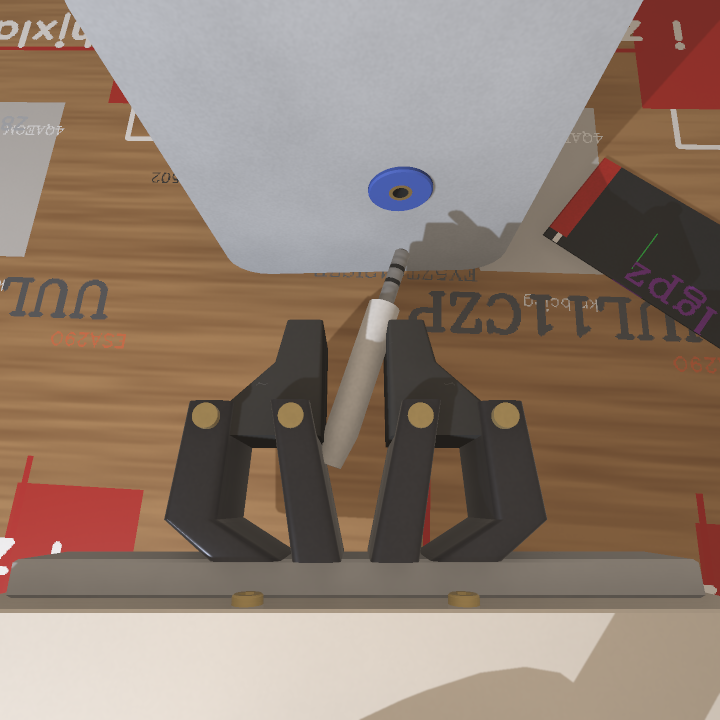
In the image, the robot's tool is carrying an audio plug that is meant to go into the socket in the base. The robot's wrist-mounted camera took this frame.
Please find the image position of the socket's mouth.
[400, 192]
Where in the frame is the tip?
[402, 251]
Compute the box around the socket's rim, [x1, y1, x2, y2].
[392, 187, 408, 197]
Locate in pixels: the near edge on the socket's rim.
[400, 187]
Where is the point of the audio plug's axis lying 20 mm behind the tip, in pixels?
[375, 331]
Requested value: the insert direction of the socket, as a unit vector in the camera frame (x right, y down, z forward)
[0.00, -0.97, 0.25]
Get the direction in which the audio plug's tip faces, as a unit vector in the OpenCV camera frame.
[0.32, -0.92, 0.23]
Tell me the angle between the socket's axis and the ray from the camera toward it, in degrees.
54
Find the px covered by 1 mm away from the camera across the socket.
2.7
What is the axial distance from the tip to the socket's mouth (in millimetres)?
16
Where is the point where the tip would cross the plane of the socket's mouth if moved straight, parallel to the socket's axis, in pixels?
[401, 190]
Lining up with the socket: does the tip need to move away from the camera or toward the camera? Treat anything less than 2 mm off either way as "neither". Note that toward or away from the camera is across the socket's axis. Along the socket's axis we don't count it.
neither
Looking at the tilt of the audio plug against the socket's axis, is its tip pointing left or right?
right
